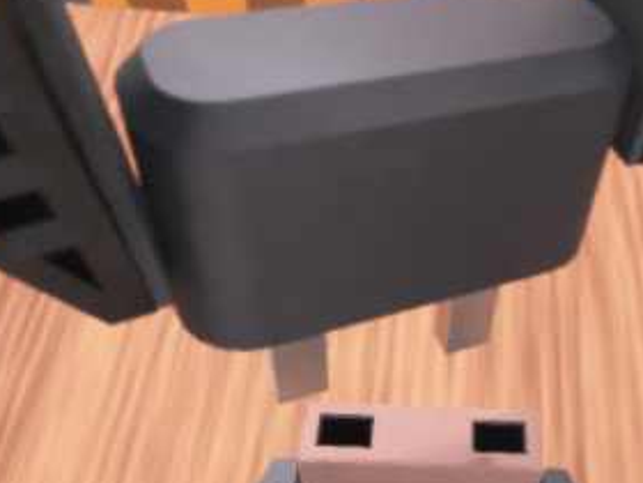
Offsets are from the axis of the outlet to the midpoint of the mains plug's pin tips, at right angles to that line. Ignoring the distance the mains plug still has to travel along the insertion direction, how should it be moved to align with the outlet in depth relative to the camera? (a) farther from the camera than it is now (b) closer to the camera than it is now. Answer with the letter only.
b
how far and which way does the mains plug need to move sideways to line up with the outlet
5.4 mm right
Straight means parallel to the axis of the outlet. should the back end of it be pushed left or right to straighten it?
left
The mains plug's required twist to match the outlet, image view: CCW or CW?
CW
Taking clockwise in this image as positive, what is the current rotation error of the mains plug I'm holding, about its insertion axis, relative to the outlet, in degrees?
-25.5°
